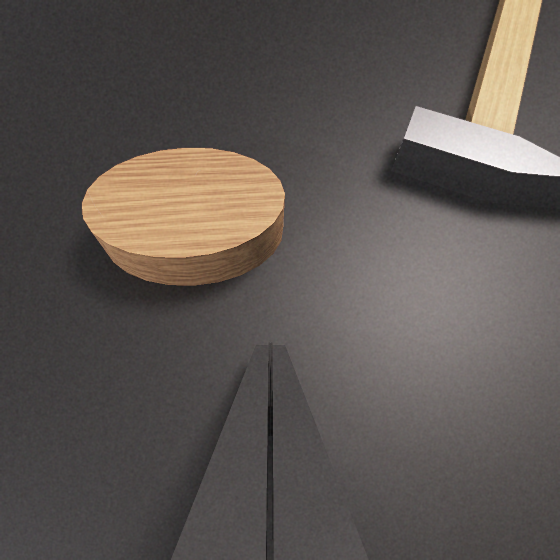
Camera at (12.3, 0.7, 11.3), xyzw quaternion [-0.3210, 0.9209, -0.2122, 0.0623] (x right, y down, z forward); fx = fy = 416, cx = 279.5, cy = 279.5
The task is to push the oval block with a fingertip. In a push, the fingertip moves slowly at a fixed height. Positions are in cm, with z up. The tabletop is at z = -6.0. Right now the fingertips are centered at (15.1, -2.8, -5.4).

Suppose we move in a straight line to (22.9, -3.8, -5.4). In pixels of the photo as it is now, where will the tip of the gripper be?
(153, 237)

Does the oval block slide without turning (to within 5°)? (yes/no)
no

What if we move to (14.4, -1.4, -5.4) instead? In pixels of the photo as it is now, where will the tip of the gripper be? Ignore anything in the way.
(260, 395)
